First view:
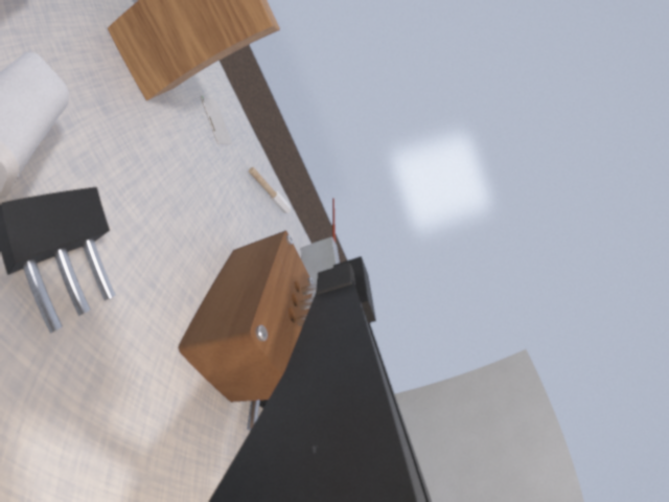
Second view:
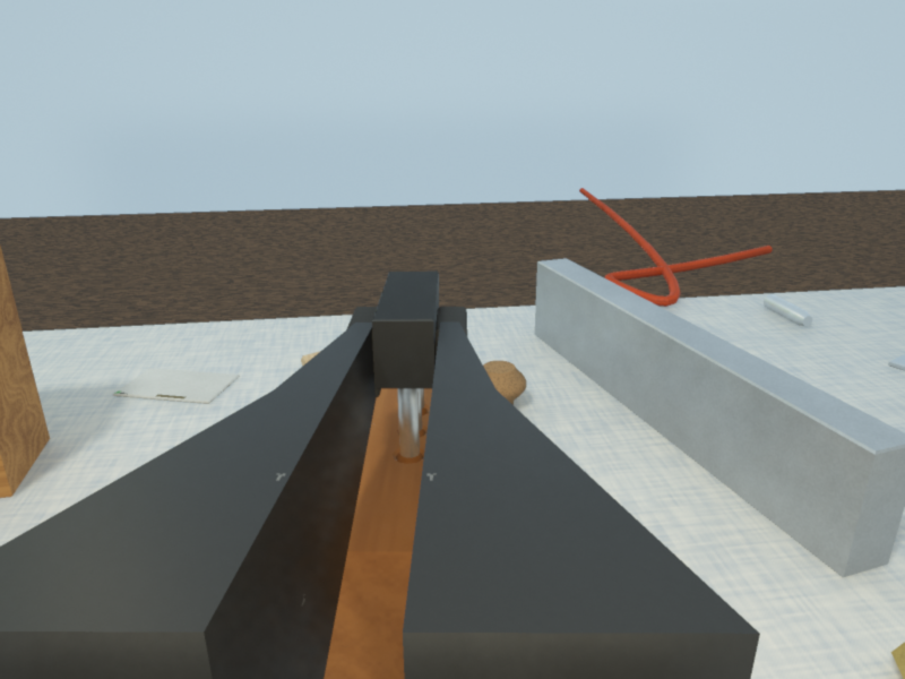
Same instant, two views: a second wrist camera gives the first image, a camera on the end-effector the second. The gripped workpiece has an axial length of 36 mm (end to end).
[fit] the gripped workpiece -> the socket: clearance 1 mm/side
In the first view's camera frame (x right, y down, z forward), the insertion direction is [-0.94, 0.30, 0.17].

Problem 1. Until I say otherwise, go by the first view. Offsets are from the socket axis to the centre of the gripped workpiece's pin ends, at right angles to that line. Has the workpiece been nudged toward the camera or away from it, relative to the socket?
Toward it
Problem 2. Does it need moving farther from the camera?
Yes.
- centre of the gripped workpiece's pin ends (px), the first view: x=300, y=305
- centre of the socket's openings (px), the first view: x=294, y=299
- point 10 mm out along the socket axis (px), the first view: x=312, y=295
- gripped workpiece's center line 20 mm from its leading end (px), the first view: x=337, y=295
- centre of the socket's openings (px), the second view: x=412, y=430
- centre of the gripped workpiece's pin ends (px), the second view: x=413, y=427
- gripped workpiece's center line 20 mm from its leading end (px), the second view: x=410, y=356
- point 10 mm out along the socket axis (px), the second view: x=411, y=396
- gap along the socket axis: 3.9 mm
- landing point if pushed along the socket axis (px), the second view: x=413, y=441
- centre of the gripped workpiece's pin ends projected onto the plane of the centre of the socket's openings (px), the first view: x=294, y=307
